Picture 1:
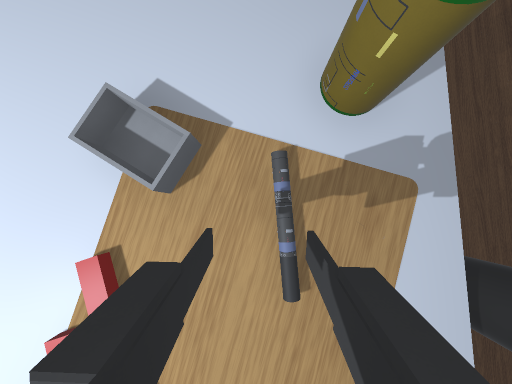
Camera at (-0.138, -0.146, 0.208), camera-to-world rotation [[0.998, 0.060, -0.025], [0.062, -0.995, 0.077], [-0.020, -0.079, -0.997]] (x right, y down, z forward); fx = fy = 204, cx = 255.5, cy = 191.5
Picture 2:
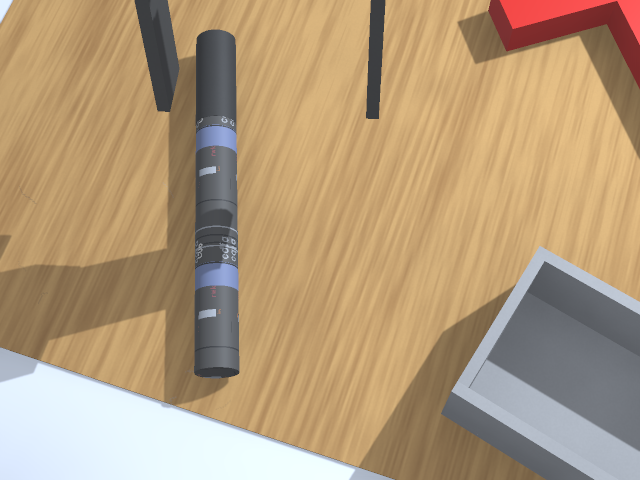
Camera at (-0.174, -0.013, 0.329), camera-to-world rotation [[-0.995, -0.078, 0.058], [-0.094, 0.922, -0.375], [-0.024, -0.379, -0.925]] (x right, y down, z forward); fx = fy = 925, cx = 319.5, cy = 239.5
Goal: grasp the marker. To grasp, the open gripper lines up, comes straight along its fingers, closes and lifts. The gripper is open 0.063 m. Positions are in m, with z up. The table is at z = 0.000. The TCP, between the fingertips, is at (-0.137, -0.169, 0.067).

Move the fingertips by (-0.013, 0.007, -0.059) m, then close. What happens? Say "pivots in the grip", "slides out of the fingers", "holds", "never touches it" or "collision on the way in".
collision on the way in

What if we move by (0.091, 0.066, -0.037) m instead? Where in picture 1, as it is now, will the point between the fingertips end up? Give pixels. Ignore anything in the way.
(367, 165)

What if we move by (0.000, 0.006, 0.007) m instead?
(260, 234)

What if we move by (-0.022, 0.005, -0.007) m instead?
(229, 232)

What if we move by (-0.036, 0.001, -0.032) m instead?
(216, 231)
